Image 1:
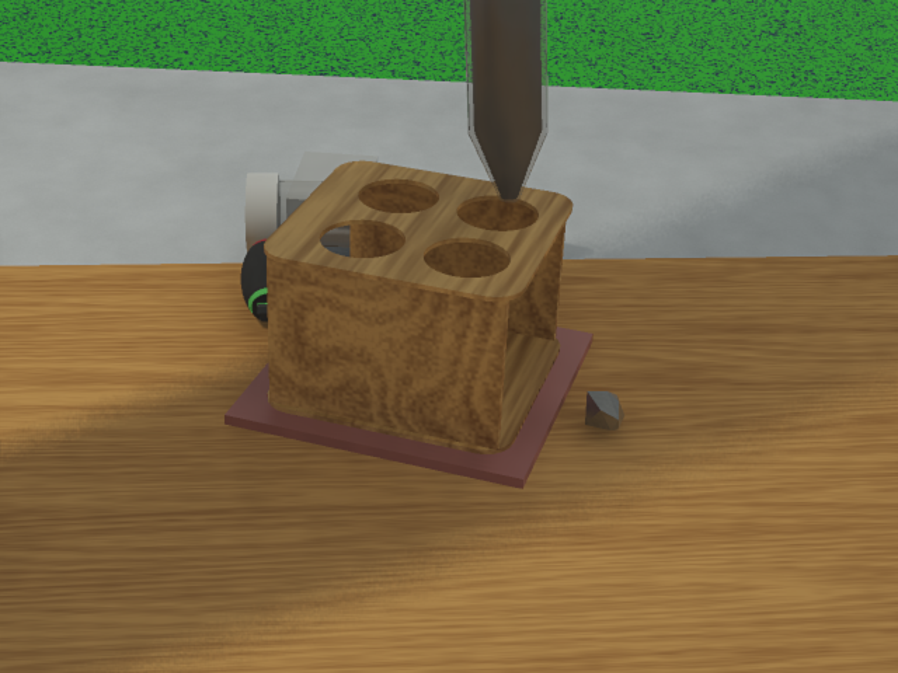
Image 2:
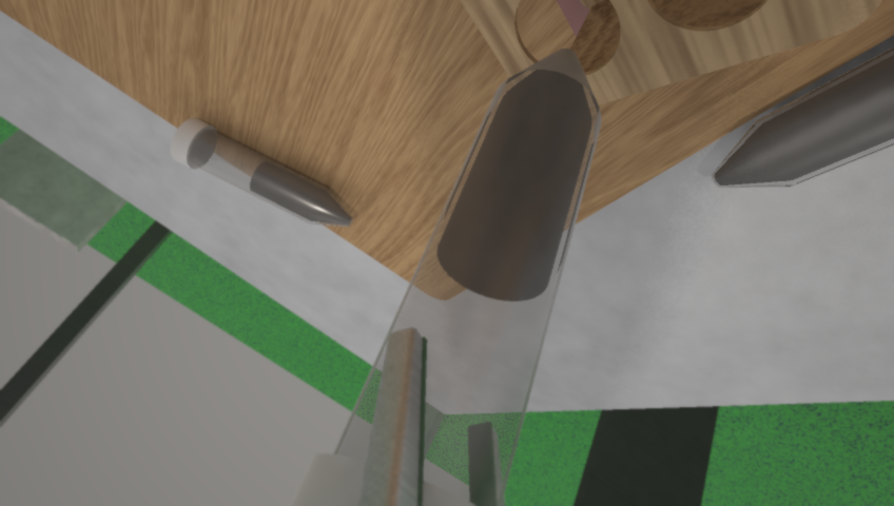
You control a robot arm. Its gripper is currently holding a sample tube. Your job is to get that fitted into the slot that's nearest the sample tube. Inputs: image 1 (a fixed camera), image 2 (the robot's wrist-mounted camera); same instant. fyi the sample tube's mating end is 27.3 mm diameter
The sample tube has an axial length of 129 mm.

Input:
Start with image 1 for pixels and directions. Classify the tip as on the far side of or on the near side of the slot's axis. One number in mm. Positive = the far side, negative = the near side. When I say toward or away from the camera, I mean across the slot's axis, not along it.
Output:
5.4
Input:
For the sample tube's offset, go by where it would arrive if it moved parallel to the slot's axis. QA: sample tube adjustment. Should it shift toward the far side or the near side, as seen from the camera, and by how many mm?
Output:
Near side, 5.4 mm
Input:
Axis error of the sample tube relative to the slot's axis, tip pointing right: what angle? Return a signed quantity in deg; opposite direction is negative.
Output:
5
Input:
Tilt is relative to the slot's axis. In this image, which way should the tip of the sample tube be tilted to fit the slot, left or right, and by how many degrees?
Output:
Left, 5 degrees
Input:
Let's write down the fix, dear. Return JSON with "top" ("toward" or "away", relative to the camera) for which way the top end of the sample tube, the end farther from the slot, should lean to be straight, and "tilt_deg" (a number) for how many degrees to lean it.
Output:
{"top": "toward", "tilt_deg": 3}
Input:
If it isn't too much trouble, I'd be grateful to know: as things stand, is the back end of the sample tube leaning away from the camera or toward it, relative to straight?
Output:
Away
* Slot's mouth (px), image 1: (497, 212)
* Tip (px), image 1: (509, 199)
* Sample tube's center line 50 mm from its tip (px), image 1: (506, 59)
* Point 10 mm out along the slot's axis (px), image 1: (499, 186)
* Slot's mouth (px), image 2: (565, 30)
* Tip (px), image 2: (565, 59)
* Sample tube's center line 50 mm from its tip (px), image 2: (518, 191)
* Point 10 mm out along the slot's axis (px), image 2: (553, 52)
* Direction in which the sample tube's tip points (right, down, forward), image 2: [0.32, -0.77, 0.54]
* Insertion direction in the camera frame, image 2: [0.41, -0.76, 0.50]
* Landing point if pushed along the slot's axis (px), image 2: (568, 53)
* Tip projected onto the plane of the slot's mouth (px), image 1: (509, 206)
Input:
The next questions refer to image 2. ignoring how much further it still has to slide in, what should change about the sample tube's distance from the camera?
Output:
make it closer
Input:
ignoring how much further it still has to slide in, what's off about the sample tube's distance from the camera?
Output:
it's too far
